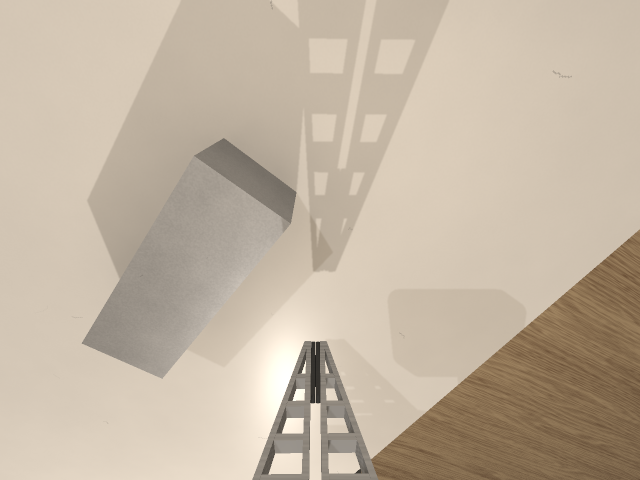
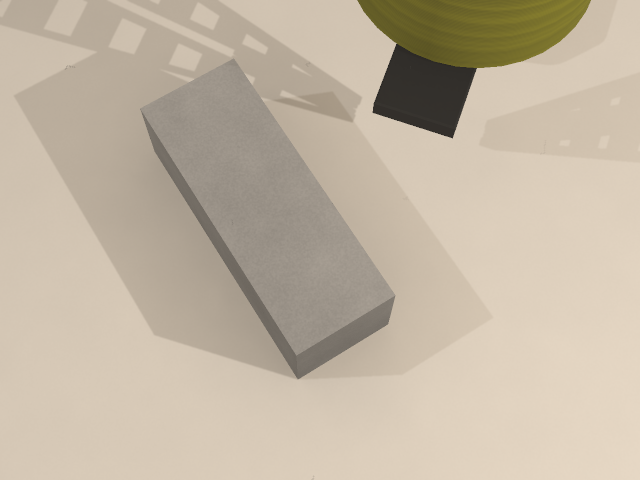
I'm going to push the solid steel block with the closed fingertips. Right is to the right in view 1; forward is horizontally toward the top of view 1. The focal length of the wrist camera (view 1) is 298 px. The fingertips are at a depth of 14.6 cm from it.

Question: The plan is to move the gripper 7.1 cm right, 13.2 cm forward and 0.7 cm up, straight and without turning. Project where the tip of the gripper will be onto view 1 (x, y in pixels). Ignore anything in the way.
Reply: [580, 5]

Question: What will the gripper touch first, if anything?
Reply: Nothing
